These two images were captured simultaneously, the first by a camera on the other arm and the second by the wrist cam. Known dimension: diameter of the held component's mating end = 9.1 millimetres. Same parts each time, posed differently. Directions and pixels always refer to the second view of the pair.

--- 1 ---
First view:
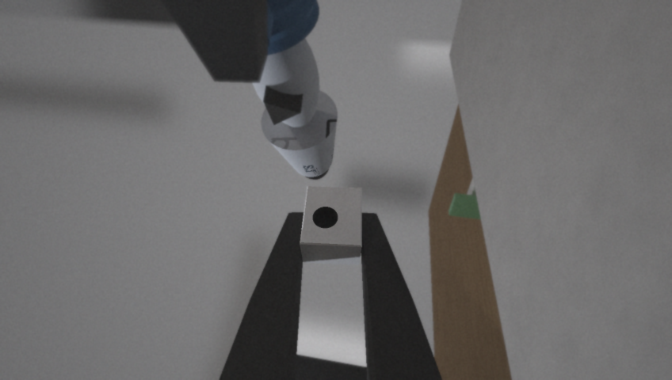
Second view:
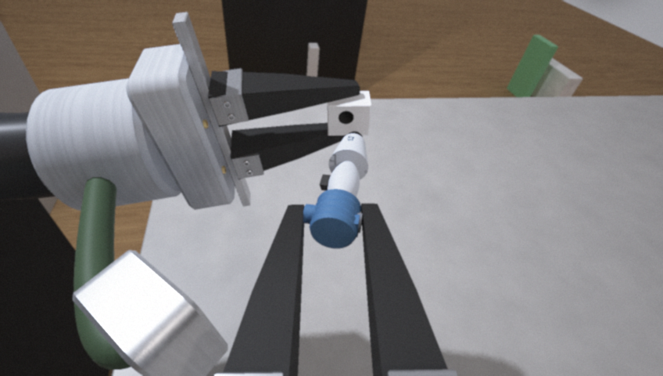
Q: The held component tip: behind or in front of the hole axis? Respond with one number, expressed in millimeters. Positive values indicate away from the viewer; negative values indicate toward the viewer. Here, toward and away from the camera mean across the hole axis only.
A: -2.3
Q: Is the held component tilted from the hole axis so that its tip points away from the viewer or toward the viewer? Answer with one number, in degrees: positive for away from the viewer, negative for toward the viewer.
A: 7
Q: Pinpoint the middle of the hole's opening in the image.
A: [346, 117]
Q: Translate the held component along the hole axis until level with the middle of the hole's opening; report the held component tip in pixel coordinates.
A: [353, 113]
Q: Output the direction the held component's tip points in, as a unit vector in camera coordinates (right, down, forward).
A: [0.18, -0.63, 0.76]

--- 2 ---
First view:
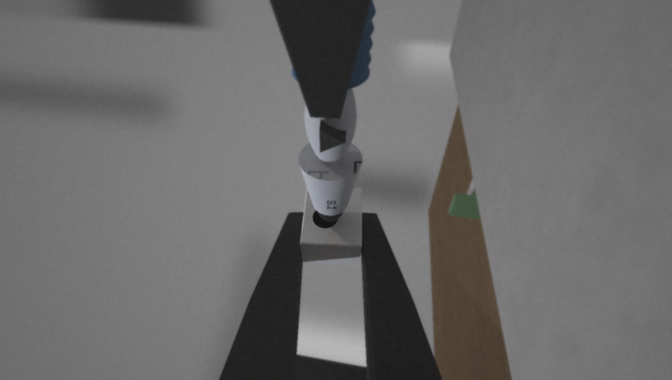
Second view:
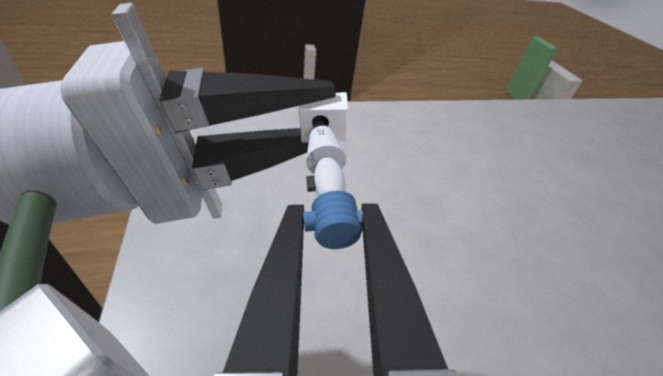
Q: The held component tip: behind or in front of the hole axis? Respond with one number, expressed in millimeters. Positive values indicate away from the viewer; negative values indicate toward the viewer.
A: 1.9
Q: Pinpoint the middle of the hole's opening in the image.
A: [320, 122]
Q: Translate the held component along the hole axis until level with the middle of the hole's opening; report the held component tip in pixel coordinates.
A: [320, 125]
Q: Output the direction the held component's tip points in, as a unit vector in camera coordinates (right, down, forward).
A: [-0.12, -0.71, 0.70]

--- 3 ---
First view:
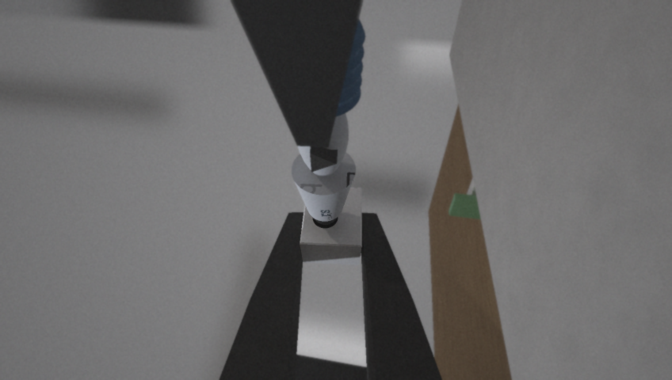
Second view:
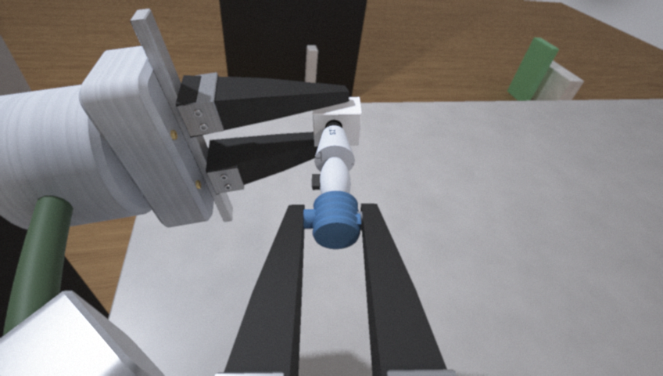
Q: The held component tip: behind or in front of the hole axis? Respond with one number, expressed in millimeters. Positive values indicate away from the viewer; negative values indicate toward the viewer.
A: 0.1
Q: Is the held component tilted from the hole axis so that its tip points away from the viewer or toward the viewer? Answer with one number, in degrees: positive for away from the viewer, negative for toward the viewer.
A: 0
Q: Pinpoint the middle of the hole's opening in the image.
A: [333, 126]
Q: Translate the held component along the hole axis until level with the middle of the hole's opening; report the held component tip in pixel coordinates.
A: [333, 127]
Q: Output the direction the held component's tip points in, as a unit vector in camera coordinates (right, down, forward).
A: [-0.01, -0.71, 0.70]
